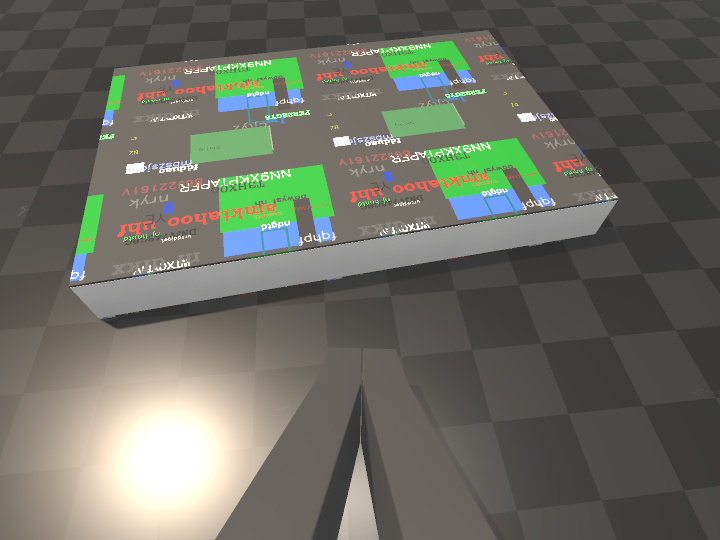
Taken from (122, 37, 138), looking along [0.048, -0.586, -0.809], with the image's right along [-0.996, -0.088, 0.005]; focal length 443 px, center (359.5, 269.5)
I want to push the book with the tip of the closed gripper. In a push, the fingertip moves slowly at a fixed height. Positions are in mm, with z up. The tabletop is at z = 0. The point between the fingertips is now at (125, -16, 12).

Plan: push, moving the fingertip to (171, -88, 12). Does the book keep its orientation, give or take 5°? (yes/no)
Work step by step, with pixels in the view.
The push goes from (362, 375) to (263, 195).
In the view, it goes mostly up.
The center of mass is at (334, 144).
The push's line passes left of the center of mass.
Pushing up, left of the center of mass, turns it clockwise.
Answer: no

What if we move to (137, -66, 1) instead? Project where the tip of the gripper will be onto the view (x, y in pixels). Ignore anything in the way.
(343, 262)
